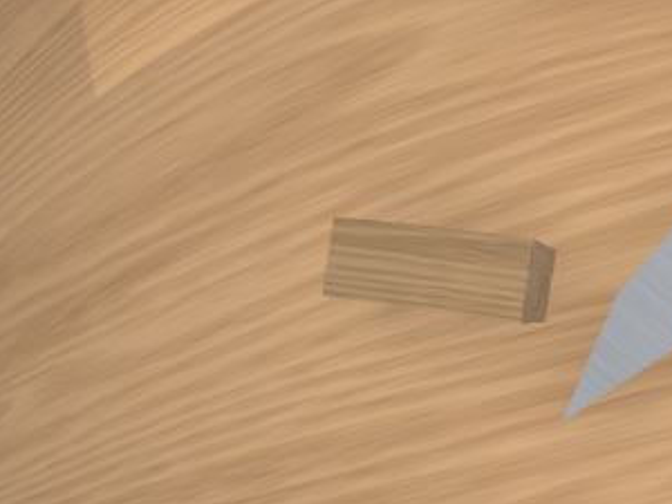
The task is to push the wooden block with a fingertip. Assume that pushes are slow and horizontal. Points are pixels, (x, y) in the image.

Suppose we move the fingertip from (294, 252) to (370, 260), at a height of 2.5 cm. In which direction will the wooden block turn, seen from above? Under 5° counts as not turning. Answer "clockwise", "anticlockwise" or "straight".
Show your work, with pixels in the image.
In the image, it goes mostly right.
The center of mass is at (441, 270).
The push's line passes through the center of mass.
Pushing right, through the center of mass, slides it with almost no turn.
Answer: straight
